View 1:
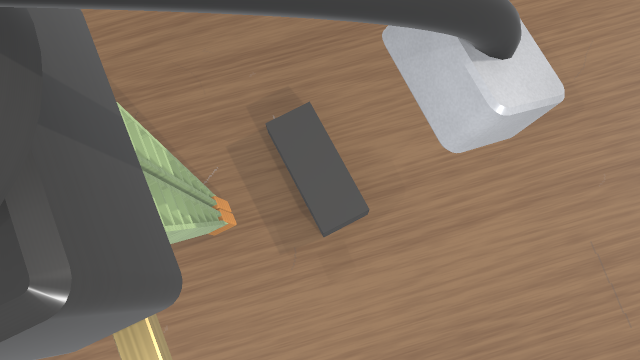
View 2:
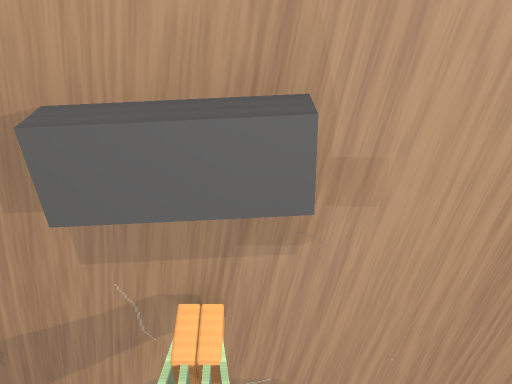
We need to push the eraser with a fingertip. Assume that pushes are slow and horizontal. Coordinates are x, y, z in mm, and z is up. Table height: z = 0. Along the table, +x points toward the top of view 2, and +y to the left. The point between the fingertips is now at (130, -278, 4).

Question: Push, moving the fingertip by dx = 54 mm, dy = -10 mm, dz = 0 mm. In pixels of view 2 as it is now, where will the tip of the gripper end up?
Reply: (233, 126)

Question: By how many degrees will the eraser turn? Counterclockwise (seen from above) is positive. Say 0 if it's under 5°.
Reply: 38

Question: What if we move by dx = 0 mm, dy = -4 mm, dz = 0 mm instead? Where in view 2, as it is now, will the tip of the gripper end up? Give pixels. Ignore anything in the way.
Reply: (215, 314)
